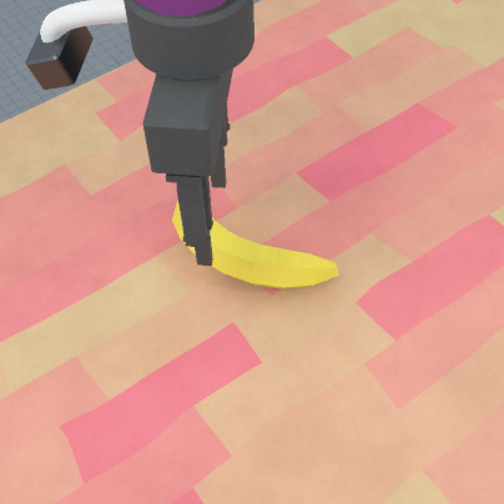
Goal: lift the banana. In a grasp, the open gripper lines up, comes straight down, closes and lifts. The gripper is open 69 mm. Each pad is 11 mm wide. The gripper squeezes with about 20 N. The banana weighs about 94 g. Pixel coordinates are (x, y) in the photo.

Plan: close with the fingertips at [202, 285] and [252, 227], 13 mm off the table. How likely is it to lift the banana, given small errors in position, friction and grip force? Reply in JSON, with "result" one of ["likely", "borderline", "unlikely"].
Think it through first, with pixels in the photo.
Way in: clear.
The fingers overlap it by 18 mm from their tips.
Width at the pads: 35 mm
Once gripped, the pads press on it head-on.
Weight: about 94 g
Center of mass: [240, 250], 8 mm horizontally from the middle of where it's gripped
The pads can hold that.
Answer: {"result": "likely"}
